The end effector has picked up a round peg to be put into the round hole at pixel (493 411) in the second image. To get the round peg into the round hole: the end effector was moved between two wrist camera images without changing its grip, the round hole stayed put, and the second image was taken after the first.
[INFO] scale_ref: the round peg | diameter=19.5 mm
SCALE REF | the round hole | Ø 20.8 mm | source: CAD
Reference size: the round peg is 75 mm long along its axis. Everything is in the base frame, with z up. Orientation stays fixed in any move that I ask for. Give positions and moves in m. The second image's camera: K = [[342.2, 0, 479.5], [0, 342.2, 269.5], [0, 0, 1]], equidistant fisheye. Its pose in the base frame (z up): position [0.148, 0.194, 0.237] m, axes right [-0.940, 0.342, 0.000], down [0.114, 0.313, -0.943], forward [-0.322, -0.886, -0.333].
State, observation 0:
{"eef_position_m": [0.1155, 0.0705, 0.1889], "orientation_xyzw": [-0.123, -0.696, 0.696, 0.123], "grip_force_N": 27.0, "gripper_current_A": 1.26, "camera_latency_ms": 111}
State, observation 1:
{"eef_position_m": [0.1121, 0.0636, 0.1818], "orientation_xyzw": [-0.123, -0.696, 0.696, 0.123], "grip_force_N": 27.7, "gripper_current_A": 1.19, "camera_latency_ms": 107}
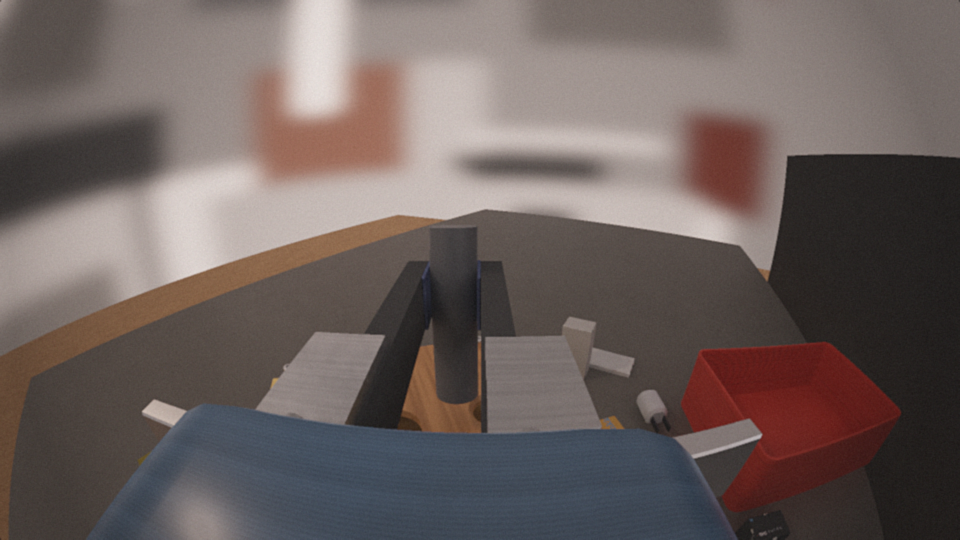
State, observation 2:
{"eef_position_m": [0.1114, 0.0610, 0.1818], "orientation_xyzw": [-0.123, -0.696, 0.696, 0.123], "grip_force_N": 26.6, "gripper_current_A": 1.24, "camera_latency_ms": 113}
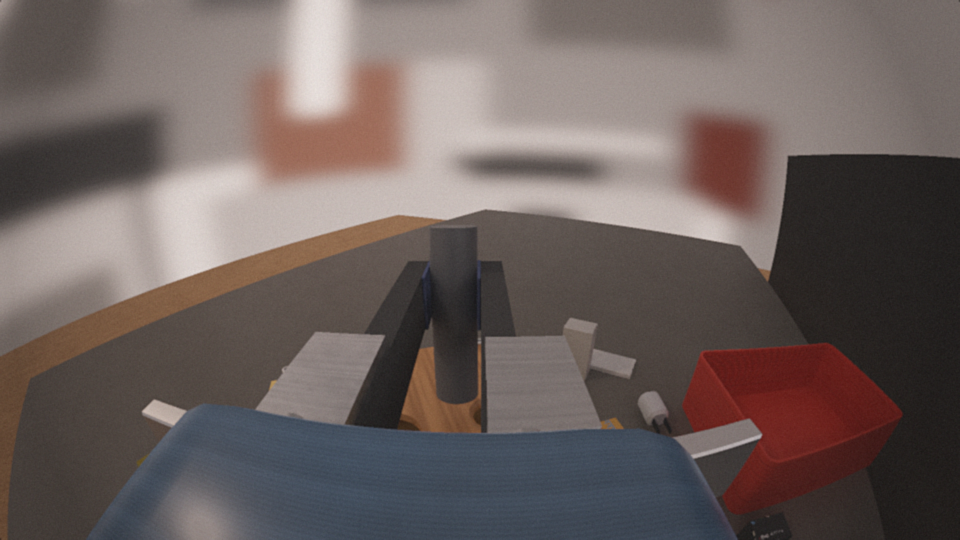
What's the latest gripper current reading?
1.24 A
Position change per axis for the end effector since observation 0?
[-0.0041, -0.0095, -0.0071]
